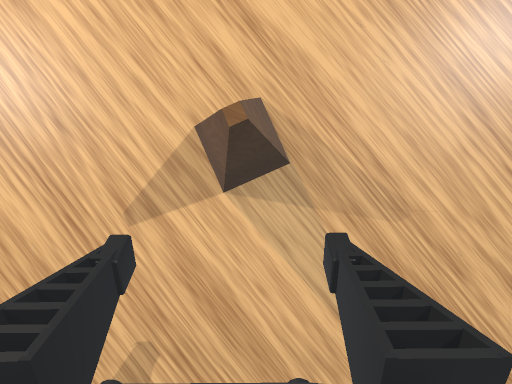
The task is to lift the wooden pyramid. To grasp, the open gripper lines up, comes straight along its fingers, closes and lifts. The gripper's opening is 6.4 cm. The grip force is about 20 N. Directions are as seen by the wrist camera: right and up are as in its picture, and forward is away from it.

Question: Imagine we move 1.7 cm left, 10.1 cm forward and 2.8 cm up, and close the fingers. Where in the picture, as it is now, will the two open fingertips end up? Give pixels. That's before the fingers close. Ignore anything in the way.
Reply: (157, 178) and (266, 177)

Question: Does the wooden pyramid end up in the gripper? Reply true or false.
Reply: false

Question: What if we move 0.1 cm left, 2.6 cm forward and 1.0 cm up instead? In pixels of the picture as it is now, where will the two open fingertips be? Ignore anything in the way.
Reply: (152, 216) and (311, 214)

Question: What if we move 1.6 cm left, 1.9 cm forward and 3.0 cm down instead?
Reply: (107, 321) and (274, 319)

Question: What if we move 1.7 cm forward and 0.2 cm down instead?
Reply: (147, 248) and (316, 247)

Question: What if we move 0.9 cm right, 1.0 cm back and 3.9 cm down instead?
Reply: (152, 380) and (357, 379)
